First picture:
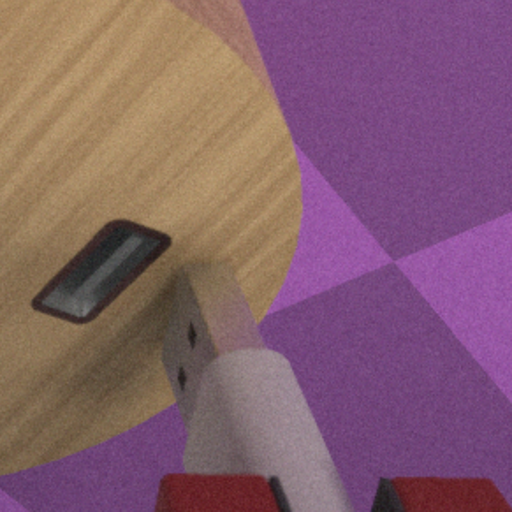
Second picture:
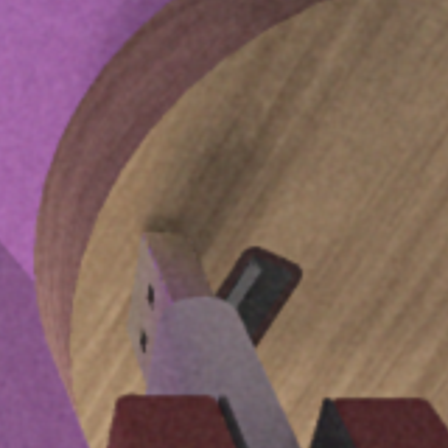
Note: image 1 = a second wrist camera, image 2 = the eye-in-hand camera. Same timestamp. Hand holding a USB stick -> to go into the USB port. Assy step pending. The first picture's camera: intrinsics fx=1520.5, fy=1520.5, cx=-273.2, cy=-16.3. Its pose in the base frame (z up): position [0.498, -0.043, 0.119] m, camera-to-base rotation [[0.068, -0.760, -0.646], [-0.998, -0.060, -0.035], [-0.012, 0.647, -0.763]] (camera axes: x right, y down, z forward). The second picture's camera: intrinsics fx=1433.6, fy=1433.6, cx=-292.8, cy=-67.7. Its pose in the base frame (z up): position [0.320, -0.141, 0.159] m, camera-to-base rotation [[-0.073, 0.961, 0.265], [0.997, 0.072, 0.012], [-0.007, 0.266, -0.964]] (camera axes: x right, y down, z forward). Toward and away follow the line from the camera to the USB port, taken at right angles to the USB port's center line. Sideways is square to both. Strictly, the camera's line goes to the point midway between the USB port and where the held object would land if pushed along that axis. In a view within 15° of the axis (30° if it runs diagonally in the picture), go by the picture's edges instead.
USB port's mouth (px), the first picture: (99, 273)
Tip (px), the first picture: (194, 310)
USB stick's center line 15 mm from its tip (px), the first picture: (244, 439)
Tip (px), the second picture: (156, 281)
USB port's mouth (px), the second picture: (240, 313)
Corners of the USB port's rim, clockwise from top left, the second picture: (253, 254), (293, 273), (228, 370), (188, 352)
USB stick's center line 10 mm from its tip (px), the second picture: (183, 349)
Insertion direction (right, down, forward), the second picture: [0.01, -0.27, 0.96]
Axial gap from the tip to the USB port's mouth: 1.0 mm
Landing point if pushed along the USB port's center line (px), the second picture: (153, 276)
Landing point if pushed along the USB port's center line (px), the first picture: (191, 301)
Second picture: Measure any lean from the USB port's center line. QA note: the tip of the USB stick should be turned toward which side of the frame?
Left
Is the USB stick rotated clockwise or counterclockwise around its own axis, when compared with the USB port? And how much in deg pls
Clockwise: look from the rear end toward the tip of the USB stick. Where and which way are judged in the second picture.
Counterclockwise, 25.3°
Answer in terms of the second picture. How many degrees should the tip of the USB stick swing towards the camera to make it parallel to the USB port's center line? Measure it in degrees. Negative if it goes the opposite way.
-6.0
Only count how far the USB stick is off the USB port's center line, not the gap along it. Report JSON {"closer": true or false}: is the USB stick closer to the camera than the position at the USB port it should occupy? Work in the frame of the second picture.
{"closer": true}
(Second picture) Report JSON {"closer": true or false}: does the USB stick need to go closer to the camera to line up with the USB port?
{"closer": false}
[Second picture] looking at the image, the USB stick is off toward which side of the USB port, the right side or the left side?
the left side
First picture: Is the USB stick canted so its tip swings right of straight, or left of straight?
Left
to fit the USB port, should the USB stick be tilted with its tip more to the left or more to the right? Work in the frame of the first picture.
right
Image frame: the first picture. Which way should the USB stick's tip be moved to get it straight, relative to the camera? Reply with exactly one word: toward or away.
toward
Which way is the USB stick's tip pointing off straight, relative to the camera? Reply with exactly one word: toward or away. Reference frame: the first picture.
away
